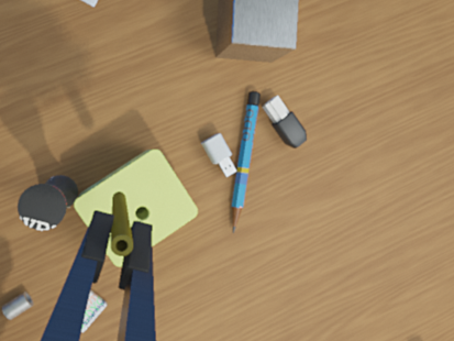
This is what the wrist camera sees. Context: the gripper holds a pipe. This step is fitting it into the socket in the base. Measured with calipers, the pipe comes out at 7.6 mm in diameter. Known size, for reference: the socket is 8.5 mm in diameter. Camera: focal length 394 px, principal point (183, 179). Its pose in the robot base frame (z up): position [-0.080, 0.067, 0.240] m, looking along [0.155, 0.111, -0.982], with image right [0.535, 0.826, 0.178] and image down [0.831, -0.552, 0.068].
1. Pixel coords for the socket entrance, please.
(142, 213)
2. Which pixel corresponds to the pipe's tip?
(119, 198)
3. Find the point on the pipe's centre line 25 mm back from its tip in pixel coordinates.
(119, 207)
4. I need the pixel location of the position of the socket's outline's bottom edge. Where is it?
(142, 220)
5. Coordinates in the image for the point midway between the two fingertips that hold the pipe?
(120, 228)
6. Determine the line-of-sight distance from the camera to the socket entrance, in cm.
24.4 cm
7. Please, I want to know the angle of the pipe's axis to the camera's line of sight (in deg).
11
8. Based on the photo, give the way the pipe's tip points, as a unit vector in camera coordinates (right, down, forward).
[-0.17, -0.14, 0.98]
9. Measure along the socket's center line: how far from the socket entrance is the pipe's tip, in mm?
Hard to tell when looking along the axis: probably 0 to 26 mm. A side view would help.
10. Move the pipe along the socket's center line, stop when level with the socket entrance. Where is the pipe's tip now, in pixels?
(118, 193)
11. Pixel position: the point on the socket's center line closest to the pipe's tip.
(145, 219)
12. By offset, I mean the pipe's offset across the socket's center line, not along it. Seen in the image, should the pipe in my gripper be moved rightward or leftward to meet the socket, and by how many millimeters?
Rightward, 14 mm
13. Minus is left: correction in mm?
14 mm
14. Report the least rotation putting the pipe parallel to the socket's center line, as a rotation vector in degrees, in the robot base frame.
[-3, -3, 0]
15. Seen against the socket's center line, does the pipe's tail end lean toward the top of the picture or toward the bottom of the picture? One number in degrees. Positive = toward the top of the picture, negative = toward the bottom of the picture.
-4
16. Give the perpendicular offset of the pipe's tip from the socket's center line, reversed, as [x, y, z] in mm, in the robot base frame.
[17.9, 5.3, 0.0]
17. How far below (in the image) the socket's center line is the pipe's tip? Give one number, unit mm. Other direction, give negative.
-12
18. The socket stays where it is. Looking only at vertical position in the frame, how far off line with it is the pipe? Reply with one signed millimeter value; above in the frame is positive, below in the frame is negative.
+12 mm
